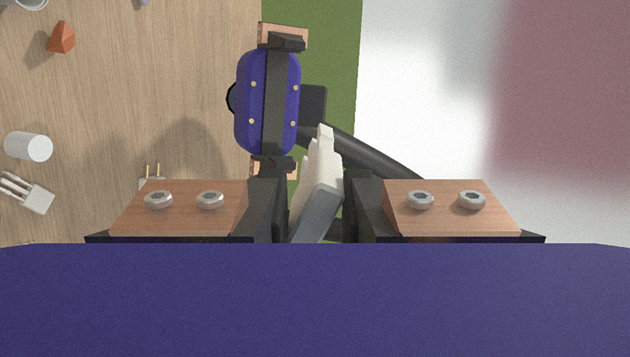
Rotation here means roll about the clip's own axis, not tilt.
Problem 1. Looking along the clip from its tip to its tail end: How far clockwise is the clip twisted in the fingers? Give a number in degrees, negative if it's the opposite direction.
-24
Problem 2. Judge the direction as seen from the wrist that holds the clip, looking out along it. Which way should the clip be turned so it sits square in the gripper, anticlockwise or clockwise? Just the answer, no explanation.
Anticlockwise
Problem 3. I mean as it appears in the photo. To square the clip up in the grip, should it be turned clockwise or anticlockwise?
Anticlockwise
